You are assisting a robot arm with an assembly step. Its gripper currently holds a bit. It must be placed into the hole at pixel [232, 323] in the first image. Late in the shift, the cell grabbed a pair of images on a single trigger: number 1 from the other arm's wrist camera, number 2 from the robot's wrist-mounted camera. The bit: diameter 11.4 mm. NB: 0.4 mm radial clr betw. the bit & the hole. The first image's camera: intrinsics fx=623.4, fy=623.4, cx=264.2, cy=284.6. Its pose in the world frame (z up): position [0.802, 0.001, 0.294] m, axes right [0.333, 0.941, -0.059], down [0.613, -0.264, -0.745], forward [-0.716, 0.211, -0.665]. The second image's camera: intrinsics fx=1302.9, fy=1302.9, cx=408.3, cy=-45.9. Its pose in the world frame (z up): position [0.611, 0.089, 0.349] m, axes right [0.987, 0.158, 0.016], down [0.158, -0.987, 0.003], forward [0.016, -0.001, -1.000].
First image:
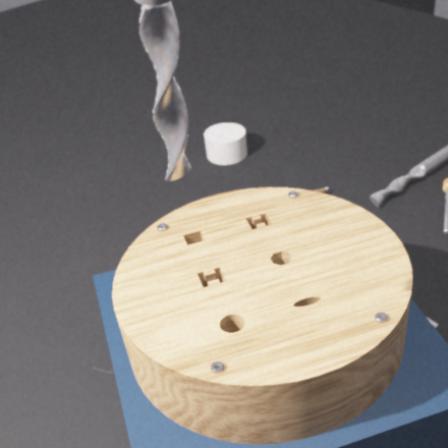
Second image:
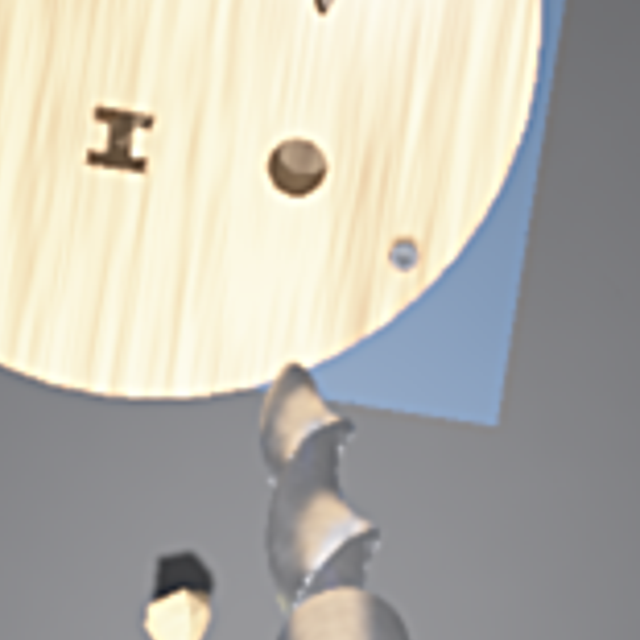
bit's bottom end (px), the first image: (178, 173)
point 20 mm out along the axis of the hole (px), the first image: (228, 291)
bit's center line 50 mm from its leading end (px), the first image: (159, 36)
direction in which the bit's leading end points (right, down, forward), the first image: [0.00, 0.67, 0.74]
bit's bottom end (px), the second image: (302, 401)
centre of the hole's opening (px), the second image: (297, 167)
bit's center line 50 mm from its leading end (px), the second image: (331, 588)
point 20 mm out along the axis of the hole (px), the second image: (289, 185)
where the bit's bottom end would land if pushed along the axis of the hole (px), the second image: (331, 245)
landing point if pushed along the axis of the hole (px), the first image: (208, 345)

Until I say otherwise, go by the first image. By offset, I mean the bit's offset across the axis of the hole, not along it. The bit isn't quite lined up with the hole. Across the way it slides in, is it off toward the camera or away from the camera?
toward

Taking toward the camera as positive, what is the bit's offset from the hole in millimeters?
11.6 mm

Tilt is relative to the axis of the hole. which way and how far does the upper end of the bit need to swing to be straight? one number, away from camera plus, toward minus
+6.6°

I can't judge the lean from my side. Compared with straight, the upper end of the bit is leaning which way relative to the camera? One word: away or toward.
toward

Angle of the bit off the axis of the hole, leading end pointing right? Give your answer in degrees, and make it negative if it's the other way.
-2.1

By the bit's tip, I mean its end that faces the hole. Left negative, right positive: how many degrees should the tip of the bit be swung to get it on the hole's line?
2.1°

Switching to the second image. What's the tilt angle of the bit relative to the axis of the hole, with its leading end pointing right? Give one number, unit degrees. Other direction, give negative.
-6.9

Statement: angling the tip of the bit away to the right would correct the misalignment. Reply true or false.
true
